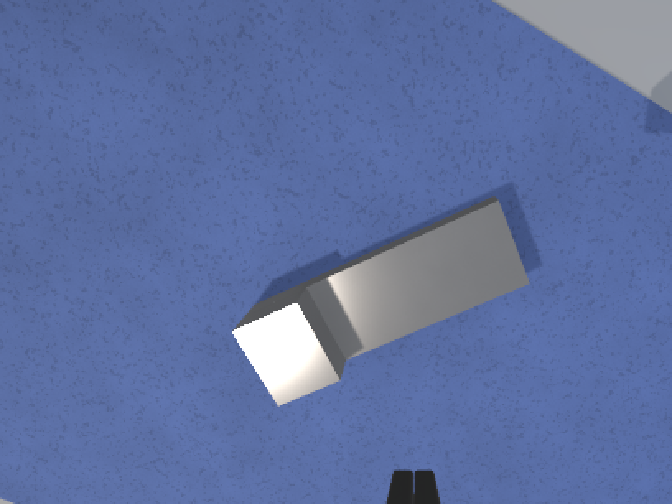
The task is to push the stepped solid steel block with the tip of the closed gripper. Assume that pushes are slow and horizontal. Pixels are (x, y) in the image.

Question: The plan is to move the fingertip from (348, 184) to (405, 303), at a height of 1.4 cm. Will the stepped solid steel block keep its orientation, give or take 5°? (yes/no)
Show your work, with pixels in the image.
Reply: In the image, it goes mostly down.
The center of mass is at (359, 309).
The push's line passes right of the center of mass.
Pushing down, right of the center of mass, turns it clockwise.
Answer: no
